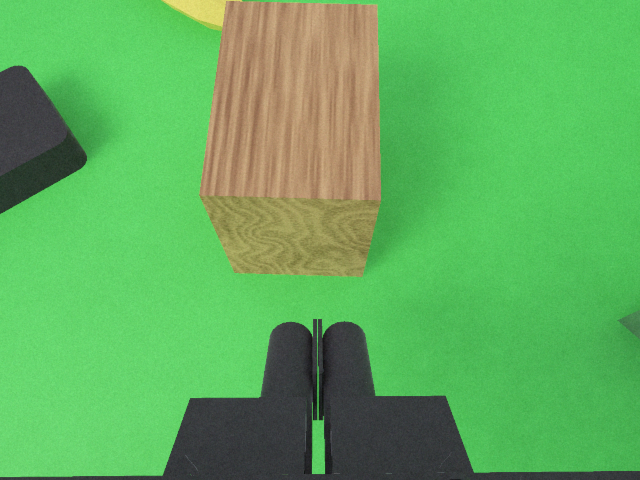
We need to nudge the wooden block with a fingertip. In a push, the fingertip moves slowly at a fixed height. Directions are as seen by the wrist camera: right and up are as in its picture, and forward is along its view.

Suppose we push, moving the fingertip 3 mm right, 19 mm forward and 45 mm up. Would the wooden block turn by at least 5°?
Yes.
